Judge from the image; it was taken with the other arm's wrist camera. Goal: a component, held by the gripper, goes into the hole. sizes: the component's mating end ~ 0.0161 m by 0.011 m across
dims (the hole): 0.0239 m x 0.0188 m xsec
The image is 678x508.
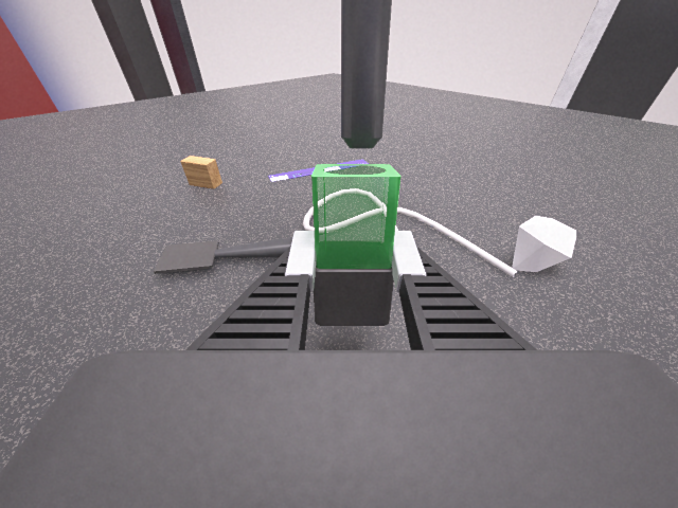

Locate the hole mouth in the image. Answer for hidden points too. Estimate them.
(354, 169)
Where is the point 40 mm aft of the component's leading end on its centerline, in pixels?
(366, 16)
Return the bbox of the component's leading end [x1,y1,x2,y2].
[349, 146, 373, 148]
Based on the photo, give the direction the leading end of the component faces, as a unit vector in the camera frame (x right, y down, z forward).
[0.00, 0.88, 0.48]
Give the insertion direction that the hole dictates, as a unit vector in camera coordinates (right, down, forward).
[0.00, 0.89, 0.46]
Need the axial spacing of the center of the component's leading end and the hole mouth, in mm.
7.0 mm
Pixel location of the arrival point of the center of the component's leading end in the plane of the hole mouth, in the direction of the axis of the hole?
(360, 165)
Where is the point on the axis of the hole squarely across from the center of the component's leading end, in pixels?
(355, 150)
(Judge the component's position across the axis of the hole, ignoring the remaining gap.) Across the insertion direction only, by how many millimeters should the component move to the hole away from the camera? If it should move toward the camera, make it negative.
-9.0 mm
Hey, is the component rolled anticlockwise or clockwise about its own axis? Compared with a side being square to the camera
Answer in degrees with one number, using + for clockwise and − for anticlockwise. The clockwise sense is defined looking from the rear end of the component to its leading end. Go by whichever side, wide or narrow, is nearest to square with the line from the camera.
-4
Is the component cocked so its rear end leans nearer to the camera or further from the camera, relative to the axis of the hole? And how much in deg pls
Nearer, 1°
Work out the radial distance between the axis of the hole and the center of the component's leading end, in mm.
9.3 mm
